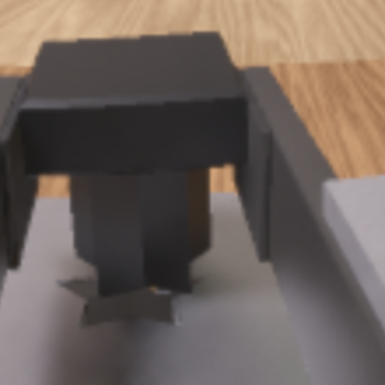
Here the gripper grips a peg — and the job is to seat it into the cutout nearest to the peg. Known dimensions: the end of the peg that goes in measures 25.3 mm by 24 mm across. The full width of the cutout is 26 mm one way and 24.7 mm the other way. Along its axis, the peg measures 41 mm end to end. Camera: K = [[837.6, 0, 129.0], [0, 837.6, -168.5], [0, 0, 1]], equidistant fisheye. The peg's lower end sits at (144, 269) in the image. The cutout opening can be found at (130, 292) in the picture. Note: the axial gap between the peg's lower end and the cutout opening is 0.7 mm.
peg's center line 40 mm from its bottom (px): (131, 66)
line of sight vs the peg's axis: 58 deg
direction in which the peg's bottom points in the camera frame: [0.06, 1.00, 0.04]
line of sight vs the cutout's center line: 59 deg
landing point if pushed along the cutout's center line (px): (144, 273)
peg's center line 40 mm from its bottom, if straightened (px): (137, 63)

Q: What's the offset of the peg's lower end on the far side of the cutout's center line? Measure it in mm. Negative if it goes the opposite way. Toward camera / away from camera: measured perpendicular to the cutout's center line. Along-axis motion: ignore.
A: 6.9

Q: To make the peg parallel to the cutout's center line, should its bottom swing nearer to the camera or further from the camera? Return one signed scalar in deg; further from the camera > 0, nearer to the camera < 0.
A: -3

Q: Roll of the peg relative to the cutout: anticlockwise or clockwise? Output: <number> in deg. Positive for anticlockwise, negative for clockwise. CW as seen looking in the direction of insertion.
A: 0

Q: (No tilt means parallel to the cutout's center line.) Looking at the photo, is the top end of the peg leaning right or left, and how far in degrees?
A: Left, 2°

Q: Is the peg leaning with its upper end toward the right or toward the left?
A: Its upper end is leaning toward the left.
